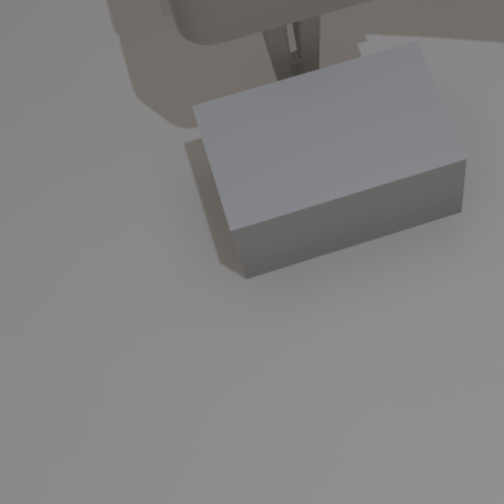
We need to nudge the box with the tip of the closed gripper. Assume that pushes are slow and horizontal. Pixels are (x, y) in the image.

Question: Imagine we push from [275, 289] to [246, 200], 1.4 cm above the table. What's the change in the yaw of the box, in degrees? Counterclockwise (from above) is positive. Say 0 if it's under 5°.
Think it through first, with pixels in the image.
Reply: In the image, it goes mostly up.
The center of mass is at [331, 160]. Projected to the push's height, it's at [332, 174].
The push's line passes left of the center of mass.
Pushing up, left of the center of mass, turns it clockwise.
Answer: -27
